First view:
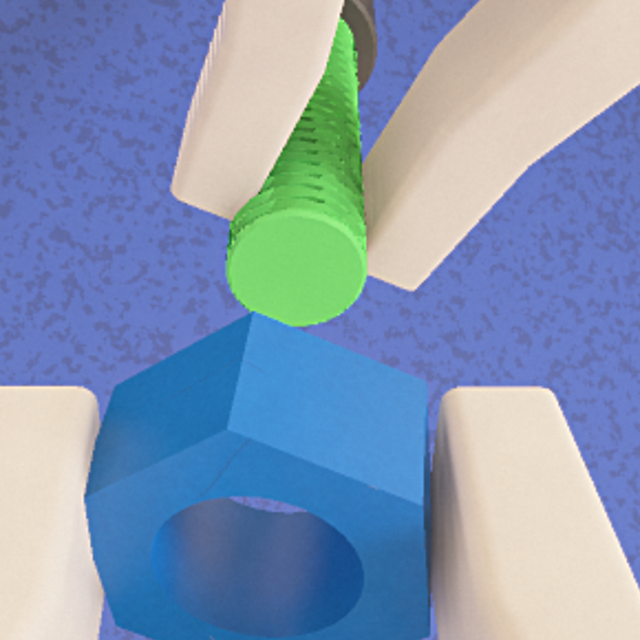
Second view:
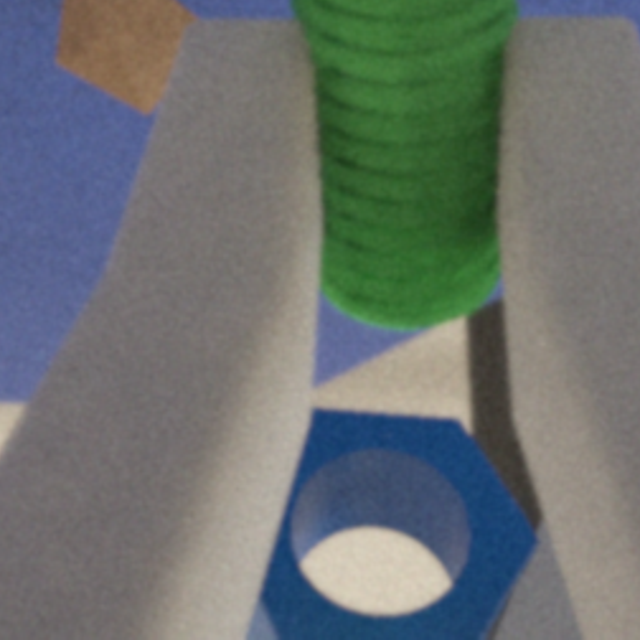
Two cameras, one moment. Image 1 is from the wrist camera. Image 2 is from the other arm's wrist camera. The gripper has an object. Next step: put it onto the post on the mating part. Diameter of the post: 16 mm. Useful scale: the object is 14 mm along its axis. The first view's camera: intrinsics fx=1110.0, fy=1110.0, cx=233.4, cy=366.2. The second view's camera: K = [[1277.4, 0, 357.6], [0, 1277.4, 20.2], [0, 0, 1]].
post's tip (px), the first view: (295, 273)
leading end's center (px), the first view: (277, 446)
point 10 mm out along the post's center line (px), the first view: (294, 329)
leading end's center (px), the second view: (380, 527)
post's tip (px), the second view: (406, 260)
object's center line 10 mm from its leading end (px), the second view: (374, 585)
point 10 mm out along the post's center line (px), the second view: (406, 345)
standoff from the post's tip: 31.1 mm
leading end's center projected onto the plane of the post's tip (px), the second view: (374, 288)
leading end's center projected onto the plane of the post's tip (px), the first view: (286, 243)
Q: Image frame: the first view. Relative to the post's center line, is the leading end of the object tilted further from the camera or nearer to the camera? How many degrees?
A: 0.4° nearer
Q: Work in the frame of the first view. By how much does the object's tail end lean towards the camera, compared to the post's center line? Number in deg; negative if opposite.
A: -0.4
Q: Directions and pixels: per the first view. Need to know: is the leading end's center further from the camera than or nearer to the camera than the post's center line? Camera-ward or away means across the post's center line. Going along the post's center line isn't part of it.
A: nearer
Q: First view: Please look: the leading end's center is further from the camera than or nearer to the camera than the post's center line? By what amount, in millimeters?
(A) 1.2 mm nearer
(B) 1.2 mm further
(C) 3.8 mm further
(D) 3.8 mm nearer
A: D
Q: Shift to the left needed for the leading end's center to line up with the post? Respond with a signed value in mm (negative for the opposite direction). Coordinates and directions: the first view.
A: -1.1
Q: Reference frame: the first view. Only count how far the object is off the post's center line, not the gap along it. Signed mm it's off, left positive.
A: 1.1 mm
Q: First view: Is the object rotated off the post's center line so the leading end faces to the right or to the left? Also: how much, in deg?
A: 5.0° right
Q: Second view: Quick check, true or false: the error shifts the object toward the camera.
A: True
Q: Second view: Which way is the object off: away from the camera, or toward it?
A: toward
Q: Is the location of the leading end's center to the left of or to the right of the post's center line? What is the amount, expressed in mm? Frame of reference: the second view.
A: 2.6 mm left
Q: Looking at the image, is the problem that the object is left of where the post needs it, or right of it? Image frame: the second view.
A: It's left of it.
